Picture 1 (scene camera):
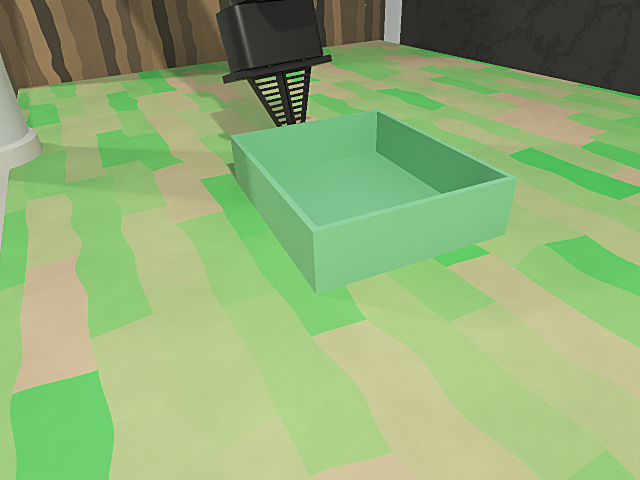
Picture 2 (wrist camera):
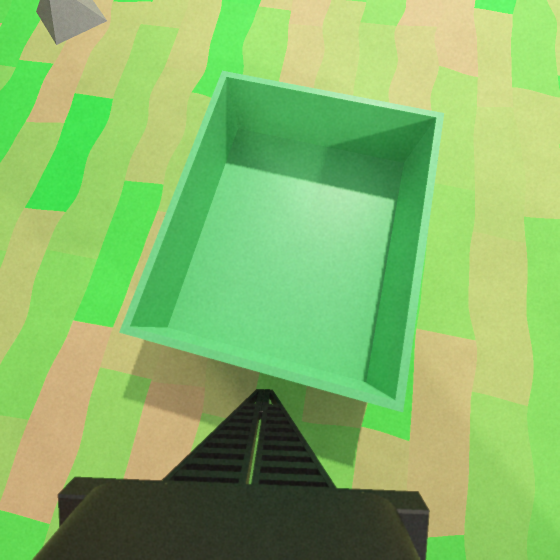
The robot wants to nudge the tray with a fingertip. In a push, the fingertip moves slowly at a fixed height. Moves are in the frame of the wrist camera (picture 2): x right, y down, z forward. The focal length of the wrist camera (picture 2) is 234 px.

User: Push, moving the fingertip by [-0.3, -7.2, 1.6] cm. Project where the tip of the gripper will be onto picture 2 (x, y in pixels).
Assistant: [261, 267]

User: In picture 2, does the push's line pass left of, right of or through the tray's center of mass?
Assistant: Left of it

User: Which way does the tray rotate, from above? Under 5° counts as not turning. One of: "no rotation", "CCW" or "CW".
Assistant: CW

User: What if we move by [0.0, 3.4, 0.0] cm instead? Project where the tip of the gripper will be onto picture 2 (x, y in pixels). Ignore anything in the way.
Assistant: [264, 453]

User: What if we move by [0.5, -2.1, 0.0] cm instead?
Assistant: [273, 355]
